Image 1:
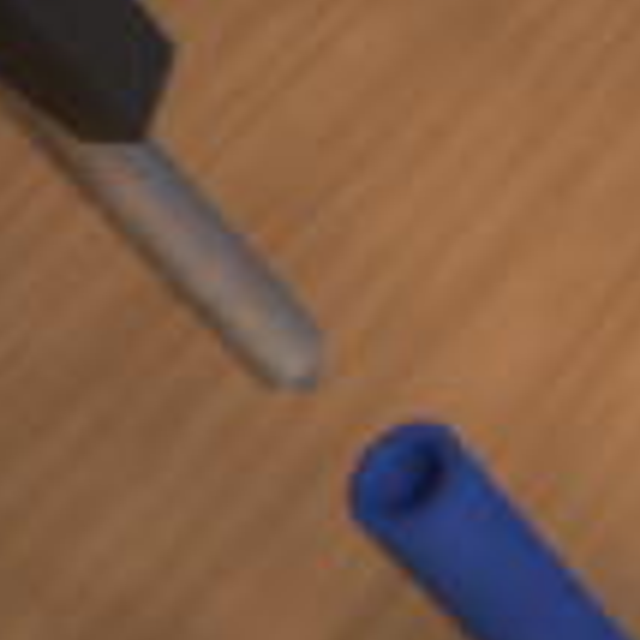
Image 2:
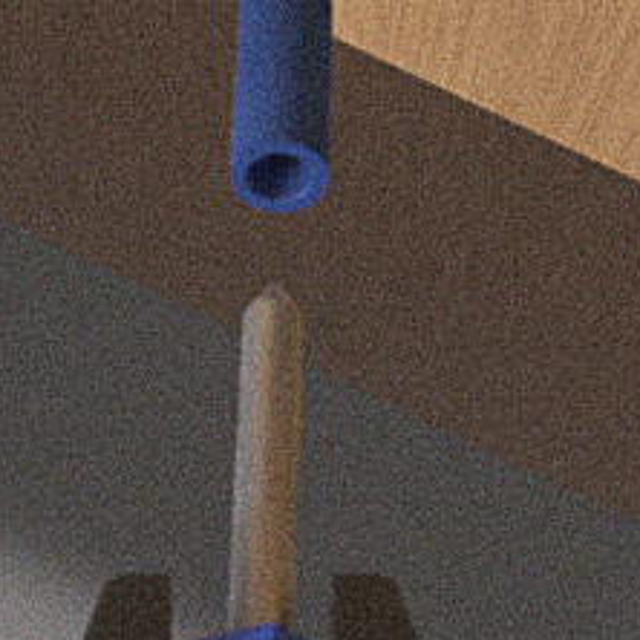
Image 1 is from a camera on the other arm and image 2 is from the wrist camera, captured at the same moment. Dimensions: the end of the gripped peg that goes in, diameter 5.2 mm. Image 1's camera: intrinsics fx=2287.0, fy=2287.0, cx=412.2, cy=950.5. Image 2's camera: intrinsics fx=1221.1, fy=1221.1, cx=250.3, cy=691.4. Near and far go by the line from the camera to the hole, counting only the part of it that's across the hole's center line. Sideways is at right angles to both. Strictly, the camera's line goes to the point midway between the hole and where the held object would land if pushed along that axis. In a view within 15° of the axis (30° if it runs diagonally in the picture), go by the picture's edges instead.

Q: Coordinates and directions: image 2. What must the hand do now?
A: It's lined up and straight, so guide it straight in.
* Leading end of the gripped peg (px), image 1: x=312, y=381
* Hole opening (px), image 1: x=402, y=477
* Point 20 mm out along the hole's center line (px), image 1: x=244, y=303
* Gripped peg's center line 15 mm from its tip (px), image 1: x=180, y=236
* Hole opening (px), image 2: x=279, y=178
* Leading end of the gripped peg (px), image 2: x=274, y=287
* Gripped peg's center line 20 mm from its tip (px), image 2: x=266, y=494
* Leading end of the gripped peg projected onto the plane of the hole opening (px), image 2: x=279, y=177
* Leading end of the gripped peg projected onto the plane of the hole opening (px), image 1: x=401, y=478
